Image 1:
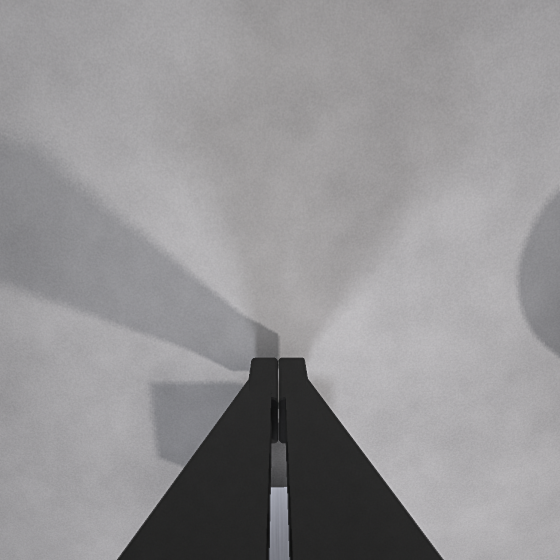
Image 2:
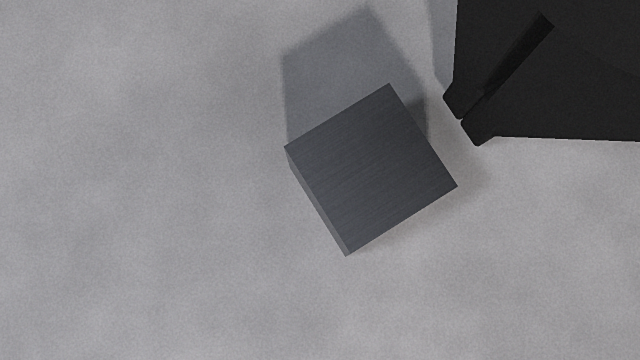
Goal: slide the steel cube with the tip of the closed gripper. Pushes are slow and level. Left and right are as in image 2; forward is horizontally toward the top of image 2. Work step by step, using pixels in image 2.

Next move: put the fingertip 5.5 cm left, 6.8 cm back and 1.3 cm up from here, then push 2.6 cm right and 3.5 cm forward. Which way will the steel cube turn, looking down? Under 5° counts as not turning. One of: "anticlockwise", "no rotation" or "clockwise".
Center of mass: [365, 176]
Path: [311, 325] to [398, 206]
Looking along the push, its line passes 1.3 cm right of the center of mass.
Pushing on the right turns it counterclockwise.
Answer: anticlockwise
